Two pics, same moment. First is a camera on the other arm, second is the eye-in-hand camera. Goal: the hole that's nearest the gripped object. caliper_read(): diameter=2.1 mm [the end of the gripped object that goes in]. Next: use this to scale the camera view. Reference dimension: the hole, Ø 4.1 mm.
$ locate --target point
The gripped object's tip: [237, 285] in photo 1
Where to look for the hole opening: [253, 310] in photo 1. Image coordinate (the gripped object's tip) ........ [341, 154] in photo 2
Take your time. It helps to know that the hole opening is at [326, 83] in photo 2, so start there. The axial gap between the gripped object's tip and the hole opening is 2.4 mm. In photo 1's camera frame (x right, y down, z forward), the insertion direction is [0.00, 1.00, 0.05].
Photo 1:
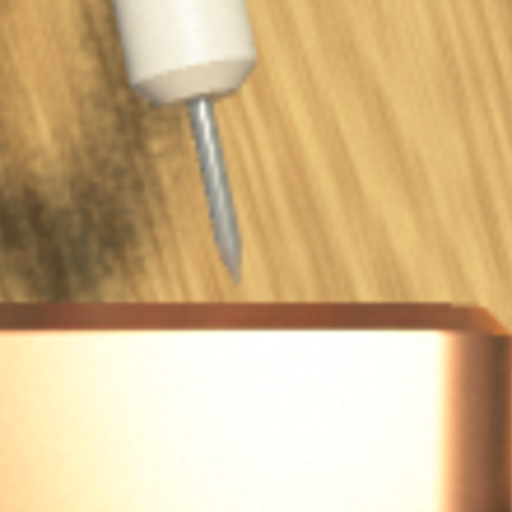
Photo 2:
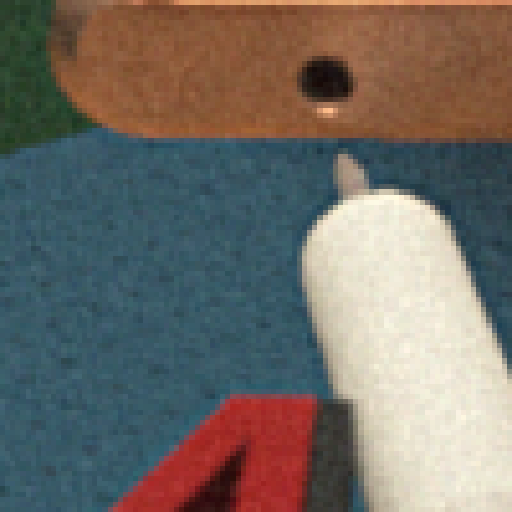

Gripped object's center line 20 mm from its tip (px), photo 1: [187, 40]
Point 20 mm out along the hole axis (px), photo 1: [253, 55]
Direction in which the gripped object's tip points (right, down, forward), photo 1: [0.20, 0.98, 0.08]
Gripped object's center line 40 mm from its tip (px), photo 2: [441, 443]
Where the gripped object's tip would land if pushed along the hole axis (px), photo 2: [343, 139]
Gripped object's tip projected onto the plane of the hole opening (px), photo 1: [237, 314]
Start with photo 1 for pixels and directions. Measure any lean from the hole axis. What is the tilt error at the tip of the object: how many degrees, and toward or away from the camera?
2.4° away from the camera
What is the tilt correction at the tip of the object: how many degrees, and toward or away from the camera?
2.4° toward the camera
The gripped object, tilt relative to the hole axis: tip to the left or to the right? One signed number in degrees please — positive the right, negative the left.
+11.8
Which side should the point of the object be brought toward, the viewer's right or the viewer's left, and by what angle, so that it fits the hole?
The viewer's left, 11.8°
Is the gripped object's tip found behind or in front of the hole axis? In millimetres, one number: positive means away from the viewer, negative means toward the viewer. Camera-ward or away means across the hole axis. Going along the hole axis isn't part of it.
+4.6
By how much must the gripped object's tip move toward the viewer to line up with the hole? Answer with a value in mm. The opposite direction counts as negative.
+4.6
